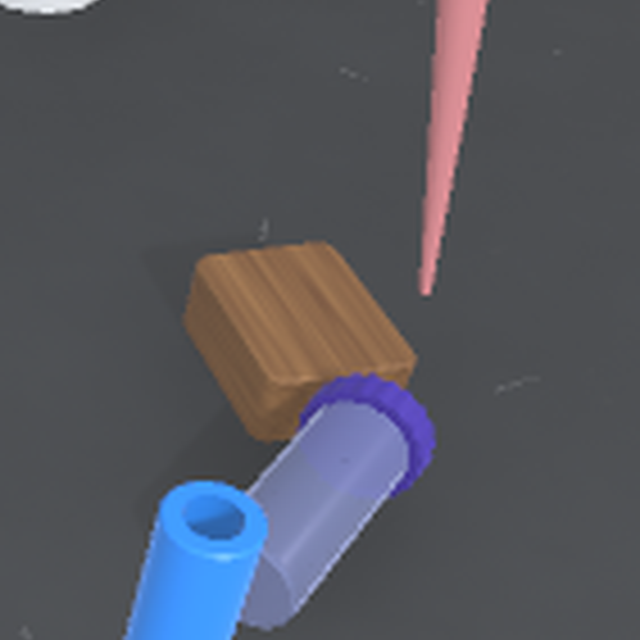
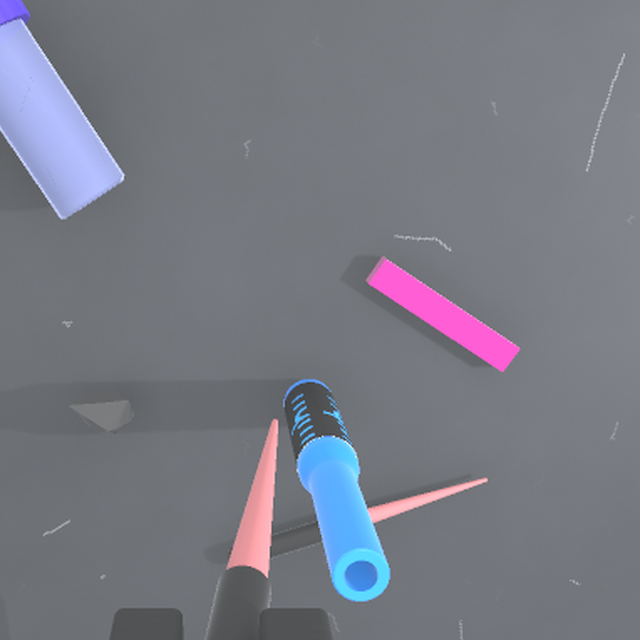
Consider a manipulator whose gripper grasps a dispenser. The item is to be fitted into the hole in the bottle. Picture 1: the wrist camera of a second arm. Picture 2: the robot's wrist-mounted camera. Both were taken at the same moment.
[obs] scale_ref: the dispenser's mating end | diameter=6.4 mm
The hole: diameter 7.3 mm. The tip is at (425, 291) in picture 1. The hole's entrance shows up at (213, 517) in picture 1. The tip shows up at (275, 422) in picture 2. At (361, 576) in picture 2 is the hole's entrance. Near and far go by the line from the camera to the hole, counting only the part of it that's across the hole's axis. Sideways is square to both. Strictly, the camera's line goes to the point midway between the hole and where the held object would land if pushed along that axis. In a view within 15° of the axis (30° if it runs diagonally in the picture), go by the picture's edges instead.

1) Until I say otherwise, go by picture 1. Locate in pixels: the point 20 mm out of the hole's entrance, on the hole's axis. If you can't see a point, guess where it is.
(253, 387)
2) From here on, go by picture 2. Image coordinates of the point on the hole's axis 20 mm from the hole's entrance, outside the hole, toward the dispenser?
(375, 624)
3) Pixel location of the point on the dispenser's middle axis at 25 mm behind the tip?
(263, 486)
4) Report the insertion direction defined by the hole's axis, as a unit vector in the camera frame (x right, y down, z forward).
[0.00, -0.24, 0.97]
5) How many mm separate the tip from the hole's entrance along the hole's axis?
10 mm
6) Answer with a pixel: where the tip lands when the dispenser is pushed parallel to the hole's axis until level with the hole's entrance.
(272, 407)
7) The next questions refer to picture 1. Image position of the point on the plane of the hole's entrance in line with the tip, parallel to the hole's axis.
(401, 351)
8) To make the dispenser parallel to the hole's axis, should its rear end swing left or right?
right
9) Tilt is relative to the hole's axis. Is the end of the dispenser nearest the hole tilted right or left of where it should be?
right
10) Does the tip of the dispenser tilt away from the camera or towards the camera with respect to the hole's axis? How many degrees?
0°
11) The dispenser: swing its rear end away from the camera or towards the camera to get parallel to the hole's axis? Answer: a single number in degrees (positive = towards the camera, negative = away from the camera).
0
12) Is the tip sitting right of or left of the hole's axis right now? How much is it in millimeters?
14 mm right
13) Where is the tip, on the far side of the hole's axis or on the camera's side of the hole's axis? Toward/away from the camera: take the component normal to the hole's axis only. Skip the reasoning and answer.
far side
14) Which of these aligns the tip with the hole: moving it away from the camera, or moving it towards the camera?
towards
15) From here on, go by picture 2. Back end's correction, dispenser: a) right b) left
a
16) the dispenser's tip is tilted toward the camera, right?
yes
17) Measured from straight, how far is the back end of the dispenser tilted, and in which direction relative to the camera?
6°, away from the camera
